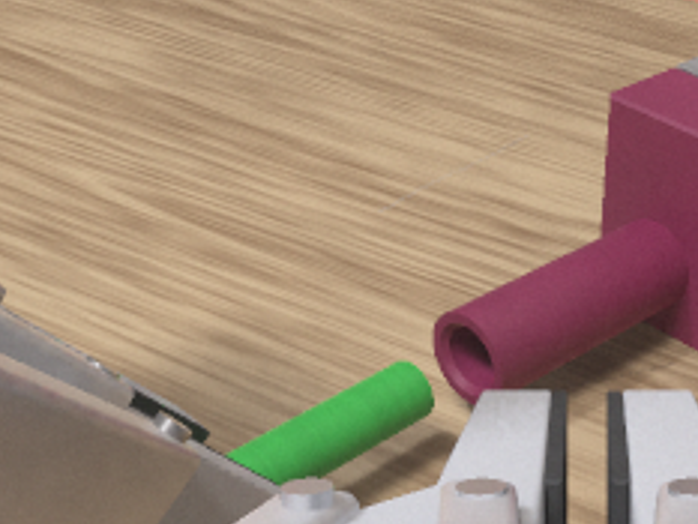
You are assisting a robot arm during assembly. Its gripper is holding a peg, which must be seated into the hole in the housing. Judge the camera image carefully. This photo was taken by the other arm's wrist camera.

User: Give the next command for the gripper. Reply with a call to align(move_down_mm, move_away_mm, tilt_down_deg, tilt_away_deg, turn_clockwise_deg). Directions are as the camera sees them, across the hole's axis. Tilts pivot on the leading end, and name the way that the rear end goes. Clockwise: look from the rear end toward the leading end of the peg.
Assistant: align(-0.1, 0.2, -2, 1, 0)

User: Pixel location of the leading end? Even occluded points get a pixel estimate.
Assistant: (412, 388)

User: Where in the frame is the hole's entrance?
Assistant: (466, 359)

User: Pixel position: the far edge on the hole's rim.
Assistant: (450, 368)

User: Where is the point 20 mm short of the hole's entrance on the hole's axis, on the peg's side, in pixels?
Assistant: (378, 405)

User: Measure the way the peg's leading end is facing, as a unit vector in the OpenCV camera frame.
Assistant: [0.66, -0.40, 0.64]

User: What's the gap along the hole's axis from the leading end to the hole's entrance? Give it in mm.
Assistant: 12.7 mm

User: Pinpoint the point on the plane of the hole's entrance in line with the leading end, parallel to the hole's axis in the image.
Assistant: (467, 360)

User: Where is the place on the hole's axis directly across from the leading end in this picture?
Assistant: (411, 388)
